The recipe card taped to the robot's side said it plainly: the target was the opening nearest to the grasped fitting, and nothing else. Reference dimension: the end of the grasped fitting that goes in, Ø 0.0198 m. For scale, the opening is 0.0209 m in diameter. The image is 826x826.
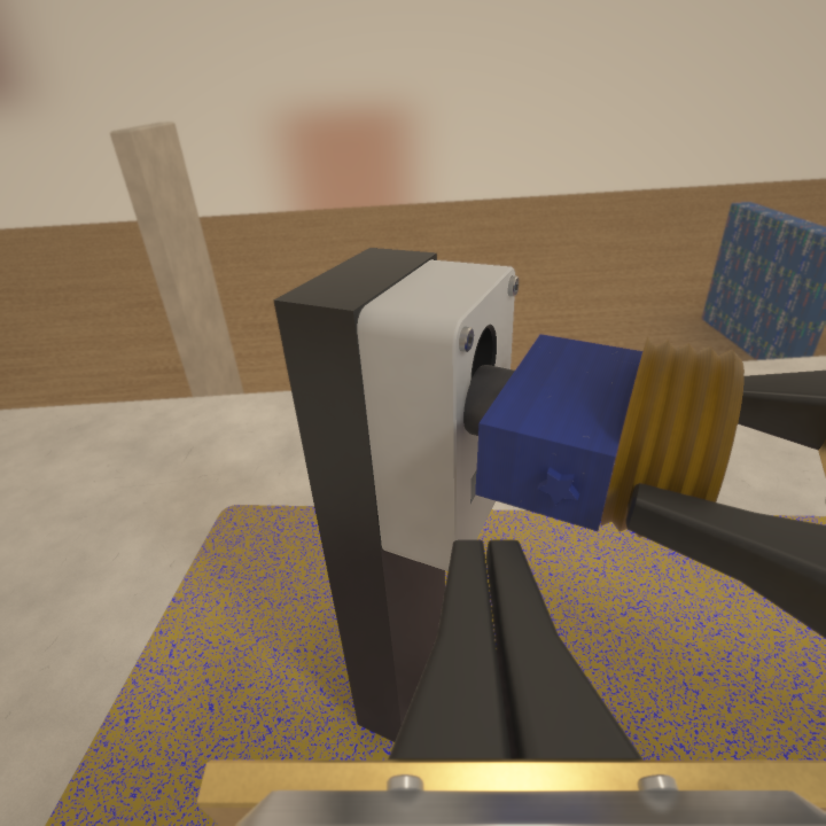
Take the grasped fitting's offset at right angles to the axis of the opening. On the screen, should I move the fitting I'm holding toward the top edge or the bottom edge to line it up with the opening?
top
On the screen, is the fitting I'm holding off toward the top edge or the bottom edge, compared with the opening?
bottom
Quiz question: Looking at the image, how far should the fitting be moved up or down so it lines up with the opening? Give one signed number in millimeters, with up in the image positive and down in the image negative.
+9.8 mm
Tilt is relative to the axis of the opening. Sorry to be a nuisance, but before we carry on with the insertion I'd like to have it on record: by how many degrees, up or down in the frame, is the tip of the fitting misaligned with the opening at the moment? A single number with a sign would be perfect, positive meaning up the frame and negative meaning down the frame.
+2°
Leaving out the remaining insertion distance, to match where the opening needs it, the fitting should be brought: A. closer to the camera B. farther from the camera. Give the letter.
B
